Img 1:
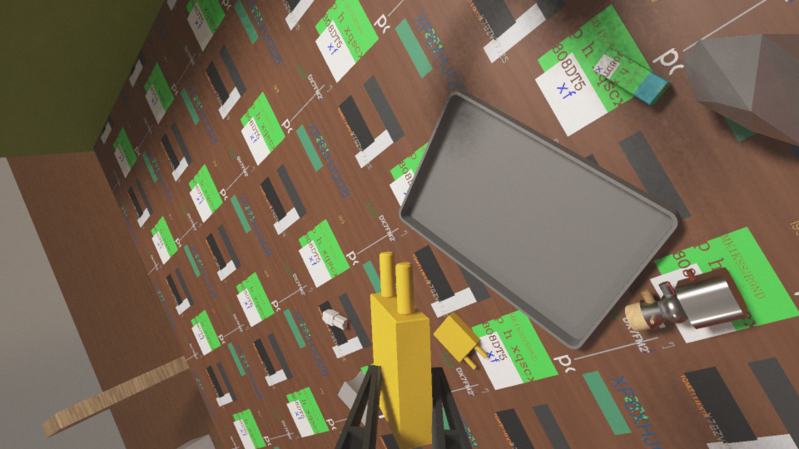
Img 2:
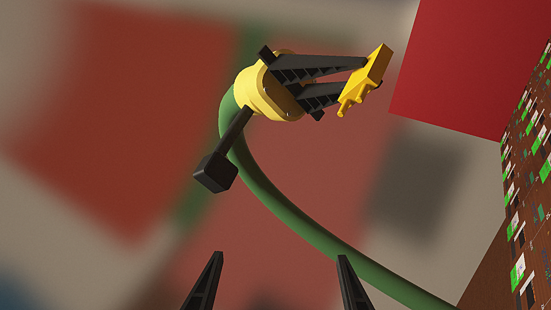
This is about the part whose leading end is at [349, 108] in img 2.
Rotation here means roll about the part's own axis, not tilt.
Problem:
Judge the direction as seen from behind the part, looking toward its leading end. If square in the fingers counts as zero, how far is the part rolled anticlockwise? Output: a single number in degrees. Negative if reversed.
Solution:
-18
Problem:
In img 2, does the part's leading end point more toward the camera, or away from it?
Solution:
toward
